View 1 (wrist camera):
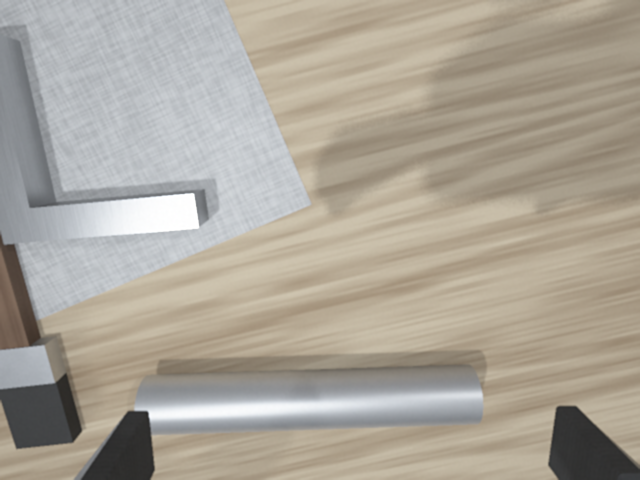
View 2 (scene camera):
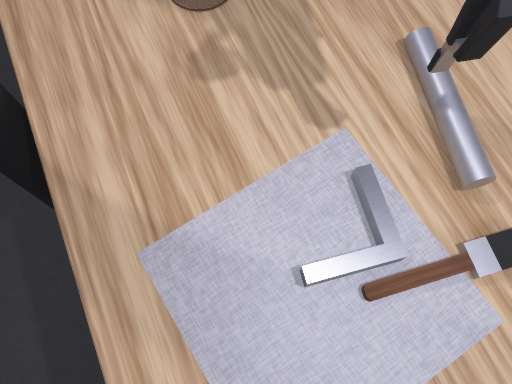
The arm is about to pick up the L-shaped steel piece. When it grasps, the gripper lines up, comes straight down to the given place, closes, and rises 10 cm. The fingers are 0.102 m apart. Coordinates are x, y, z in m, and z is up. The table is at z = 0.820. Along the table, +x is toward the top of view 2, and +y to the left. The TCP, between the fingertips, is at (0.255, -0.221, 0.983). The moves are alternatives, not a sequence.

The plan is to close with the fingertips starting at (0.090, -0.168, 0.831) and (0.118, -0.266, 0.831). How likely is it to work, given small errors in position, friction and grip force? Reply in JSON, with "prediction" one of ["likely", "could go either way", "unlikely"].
{"prediction": "likely"}

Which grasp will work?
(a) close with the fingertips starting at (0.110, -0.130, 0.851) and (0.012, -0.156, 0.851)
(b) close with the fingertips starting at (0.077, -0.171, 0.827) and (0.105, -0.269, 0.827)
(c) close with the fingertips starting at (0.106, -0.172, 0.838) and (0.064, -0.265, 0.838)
(c)

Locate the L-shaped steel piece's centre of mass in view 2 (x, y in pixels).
(362, 236)

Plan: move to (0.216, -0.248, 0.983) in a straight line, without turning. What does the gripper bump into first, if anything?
Nothing

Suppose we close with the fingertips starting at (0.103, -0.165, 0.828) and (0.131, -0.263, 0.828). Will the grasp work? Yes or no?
Yes
